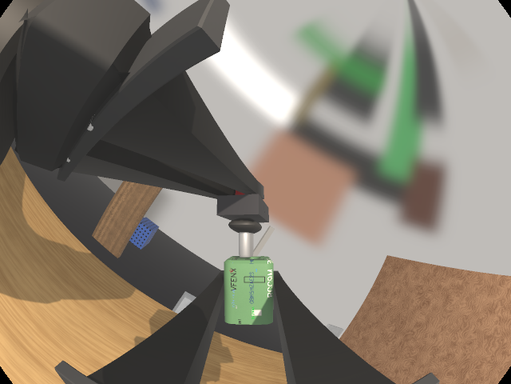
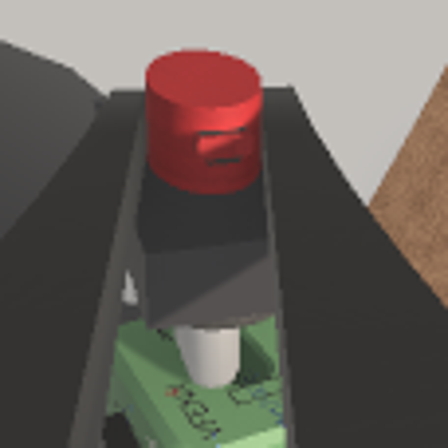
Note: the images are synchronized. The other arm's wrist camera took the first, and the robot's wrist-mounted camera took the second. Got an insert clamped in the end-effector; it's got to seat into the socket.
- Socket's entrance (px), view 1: (253, 257)
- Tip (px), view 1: (246, 256)
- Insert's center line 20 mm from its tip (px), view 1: (246, 230)
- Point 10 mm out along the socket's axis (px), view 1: (253, 244)
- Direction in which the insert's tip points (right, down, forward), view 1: [0.00, 0.97, -0.26]
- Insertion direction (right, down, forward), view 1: [0.00, 0.97, -0.25]
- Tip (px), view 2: (205, 357)
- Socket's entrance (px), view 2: (228, 350)
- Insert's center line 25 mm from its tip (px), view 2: (204, 246)
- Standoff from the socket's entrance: 1.0 mm
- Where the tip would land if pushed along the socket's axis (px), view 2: (205, 361)
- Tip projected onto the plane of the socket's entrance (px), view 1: (246, 257)
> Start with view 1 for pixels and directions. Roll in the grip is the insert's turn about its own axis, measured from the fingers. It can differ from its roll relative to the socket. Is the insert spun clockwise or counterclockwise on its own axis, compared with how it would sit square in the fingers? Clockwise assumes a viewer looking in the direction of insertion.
Counterclockwise
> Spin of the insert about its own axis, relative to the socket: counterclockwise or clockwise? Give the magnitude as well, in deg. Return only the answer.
11° clockwise
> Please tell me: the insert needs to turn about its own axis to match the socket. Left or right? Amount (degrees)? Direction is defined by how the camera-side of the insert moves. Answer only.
11° right
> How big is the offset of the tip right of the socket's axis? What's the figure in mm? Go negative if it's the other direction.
-5.2
